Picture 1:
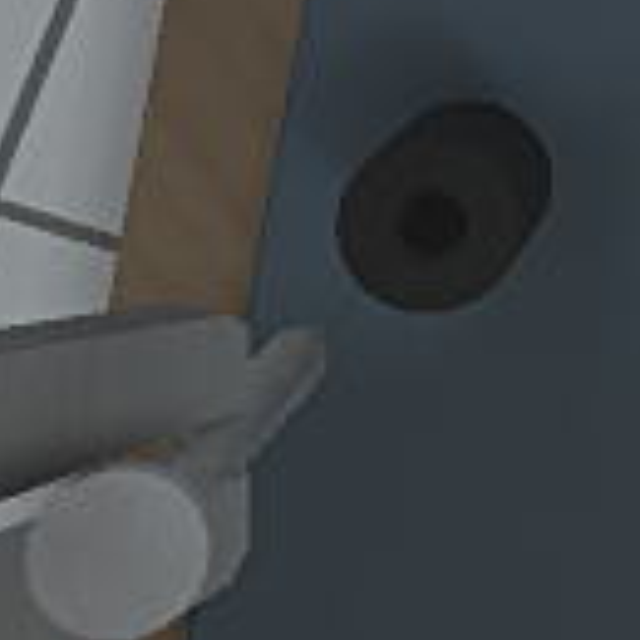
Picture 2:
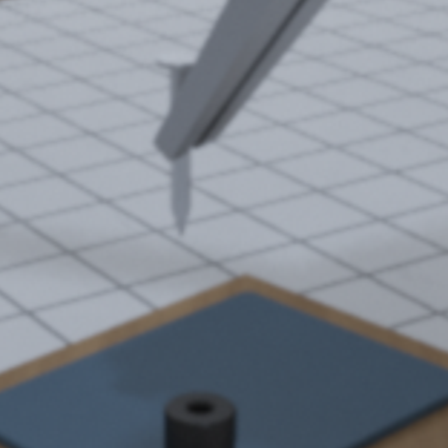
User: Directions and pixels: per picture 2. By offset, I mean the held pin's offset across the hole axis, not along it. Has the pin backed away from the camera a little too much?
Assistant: No
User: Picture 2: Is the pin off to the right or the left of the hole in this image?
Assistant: The left
